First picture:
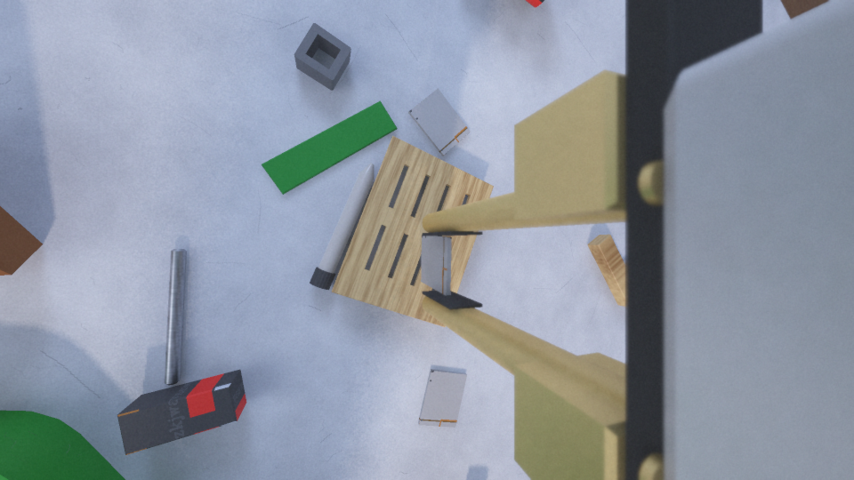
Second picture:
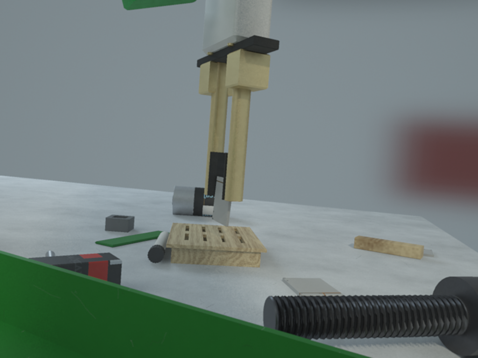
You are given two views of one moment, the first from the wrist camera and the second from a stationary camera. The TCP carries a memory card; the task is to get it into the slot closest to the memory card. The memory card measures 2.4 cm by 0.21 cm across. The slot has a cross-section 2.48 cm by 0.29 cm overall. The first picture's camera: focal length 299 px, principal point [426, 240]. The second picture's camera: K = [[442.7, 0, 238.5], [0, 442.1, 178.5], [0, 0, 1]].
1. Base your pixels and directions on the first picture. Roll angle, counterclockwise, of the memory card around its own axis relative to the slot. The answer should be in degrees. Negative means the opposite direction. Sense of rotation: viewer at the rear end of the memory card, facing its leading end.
21
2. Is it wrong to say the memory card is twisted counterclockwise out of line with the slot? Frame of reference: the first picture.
No
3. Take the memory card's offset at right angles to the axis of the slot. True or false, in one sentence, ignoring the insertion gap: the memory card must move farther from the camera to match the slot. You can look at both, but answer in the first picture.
True, it must move farther from the camera.
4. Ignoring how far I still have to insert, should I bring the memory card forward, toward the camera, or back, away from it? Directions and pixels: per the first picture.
I should bring it back.
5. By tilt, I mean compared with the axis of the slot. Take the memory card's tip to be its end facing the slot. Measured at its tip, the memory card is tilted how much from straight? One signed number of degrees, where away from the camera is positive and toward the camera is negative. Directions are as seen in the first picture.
-2°
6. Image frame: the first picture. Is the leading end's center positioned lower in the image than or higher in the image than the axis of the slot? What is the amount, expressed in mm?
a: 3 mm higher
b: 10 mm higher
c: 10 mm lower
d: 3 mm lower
a
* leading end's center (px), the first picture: [423, 258]
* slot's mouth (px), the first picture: [420, 264]
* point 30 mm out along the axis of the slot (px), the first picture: [439, 269]
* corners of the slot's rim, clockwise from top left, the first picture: [425, 241], [430, 243], [414, 286], [409, 284]
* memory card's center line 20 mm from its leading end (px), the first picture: [437, 262]
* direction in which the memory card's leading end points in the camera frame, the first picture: [-0.34, -0.05, 0.94]
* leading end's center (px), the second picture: [219, 222]
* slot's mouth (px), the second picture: [223, 238]
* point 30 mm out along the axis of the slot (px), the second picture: [226, 196]
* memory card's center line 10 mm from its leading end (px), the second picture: [221, 209]
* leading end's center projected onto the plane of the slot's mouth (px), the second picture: [218, 237]
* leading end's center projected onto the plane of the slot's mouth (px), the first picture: [417, 257]
